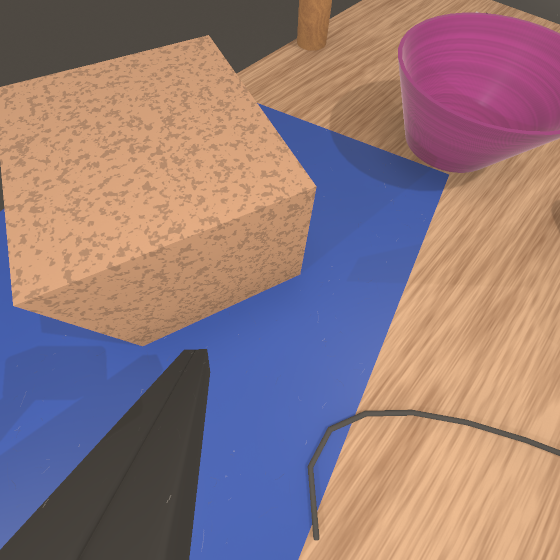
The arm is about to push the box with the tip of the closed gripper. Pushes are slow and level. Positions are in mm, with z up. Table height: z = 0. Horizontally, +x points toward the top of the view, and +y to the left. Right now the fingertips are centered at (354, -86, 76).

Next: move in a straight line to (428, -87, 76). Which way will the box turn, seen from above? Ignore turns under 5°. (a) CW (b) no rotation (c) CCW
c
